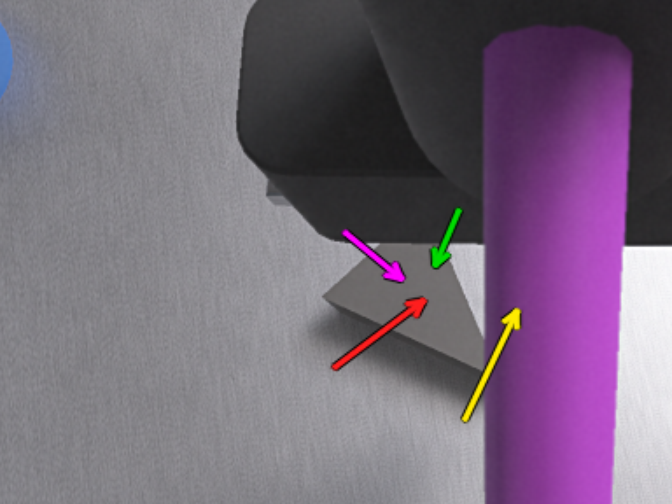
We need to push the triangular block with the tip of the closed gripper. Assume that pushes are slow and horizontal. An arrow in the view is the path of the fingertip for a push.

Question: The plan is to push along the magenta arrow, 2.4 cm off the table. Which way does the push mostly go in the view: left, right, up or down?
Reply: right

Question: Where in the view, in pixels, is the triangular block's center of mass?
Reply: (421, 300)

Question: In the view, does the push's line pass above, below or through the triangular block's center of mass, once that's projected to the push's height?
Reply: Through it

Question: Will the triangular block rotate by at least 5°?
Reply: No
